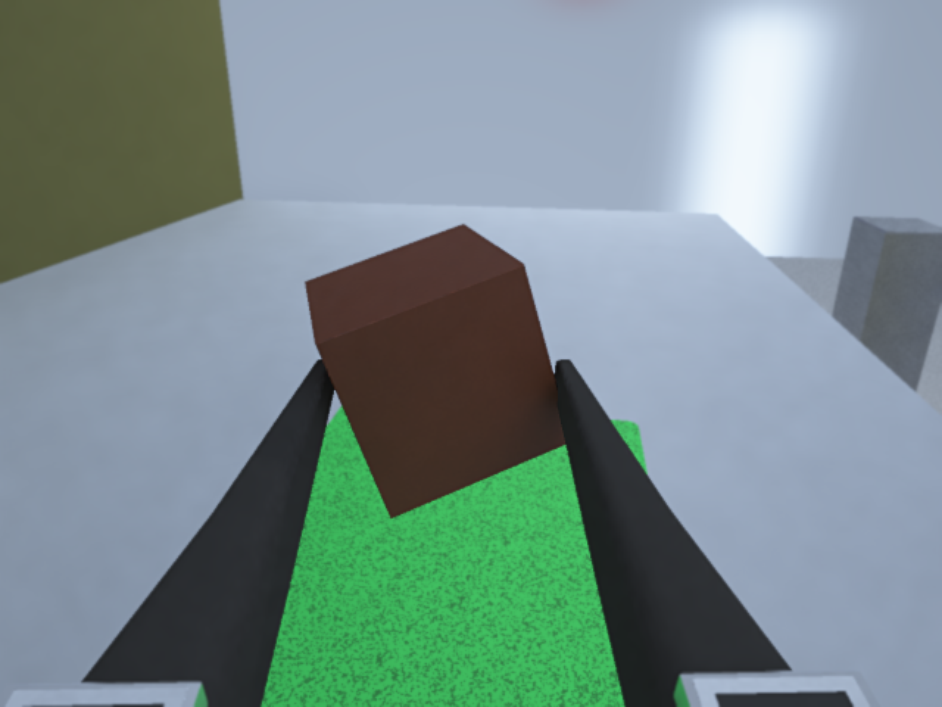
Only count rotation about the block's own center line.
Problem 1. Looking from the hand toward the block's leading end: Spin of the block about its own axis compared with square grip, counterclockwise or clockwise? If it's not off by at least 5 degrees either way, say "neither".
Counterclockwise
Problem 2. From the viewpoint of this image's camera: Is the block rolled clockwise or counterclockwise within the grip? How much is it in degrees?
Counterclockwise, 18 degrees
